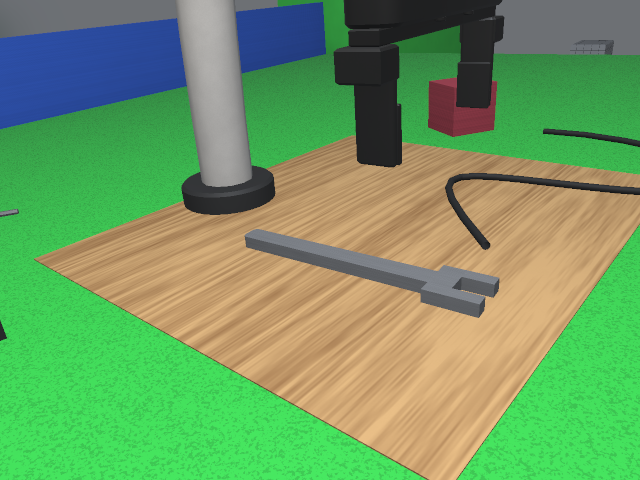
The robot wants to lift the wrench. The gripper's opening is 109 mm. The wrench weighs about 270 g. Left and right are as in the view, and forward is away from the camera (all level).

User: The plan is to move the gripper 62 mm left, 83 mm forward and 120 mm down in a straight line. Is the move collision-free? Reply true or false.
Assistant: false
